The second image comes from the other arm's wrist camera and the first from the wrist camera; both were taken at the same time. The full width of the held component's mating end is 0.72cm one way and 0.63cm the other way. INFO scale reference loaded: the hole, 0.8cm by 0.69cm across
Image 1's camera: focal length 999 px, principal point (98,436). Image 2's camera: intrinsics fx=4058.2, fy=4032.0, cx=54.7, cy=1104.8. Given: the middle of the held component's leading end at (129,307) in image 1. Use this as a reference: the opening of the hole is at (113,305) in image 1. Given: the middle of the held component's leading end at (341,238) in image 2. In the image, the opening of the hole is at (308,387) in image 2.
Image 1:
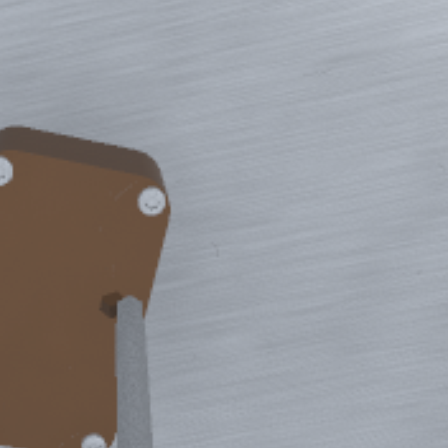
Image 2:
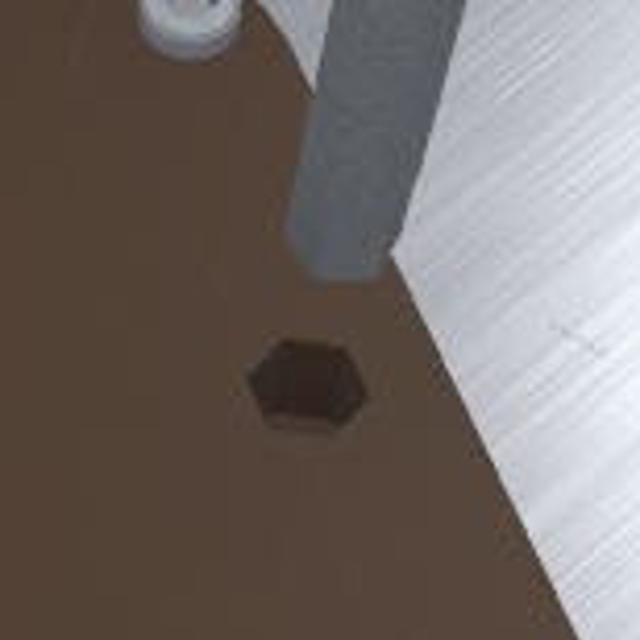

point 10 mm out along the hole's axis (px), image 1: (115,320)
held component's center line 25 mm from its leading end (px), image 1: (131,358)
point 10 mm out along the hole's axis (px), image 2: (321,297)
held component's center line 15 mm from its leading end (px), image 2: (373,108)
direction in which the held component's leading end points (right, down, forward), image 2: [-0.05, 0.30, 0.95]
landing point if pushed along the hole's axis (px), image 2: (327,325)
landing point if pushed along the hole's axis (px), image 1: (127,293)
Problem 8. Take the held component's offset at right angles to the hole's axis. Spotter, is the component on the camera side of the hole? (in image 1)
Yes
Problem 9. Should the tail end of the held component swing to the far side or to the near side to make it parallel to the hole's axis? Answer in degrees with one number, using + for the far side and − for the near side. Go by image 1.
-5
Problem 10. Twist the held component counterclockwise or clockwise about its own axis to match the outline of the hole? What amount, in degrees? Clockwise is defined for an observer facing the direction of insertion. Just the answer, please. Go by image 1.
12 degrees clockwise
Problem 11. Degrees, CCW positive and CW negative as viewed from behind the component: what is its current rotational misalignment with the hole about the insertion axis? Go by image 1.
12°
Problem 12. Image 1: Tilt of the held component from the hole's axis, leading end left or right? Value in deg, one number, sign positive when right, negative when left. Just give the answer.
2
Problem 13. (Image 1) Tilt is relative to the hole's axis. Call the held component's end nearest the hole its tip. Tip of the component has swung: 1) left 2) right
2
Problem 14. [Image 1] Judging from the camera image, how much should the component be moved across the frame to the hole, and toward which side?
4.0 mm toward the left
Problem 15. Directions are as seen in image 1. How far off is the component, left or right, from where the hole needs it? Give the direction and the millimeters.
4.0 mm right
